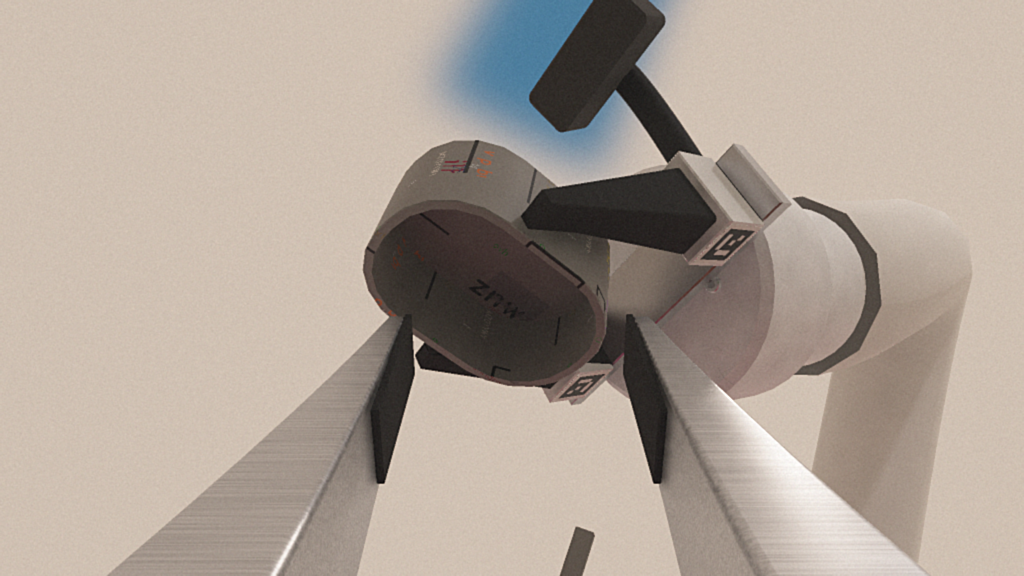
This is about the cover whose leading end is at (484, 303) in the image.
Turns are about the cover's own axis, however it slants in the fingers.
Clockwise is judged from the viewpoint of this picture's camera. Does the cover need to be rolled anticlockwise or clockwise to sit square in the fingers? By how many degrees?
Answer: anticlockwise, 8.1 degrees

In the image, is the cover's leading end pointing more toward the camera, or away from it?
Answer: toward
